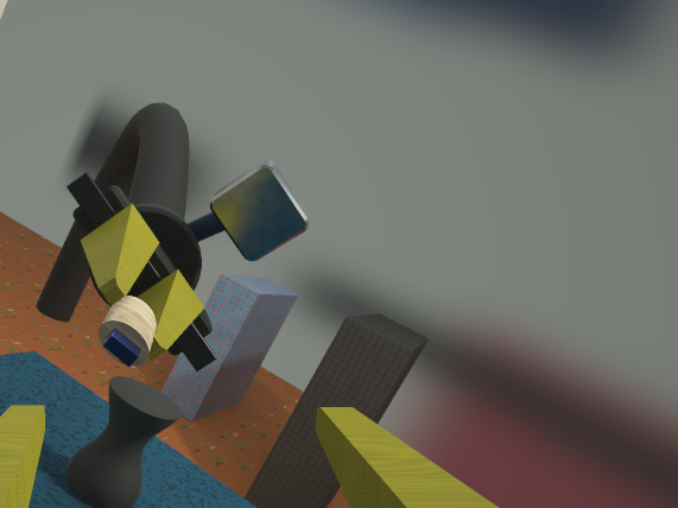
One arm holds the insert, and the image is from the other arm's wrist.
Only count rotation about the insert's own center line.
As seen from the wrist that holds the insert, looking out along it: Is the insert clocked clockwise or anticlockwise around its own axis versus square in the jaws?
Clockwise
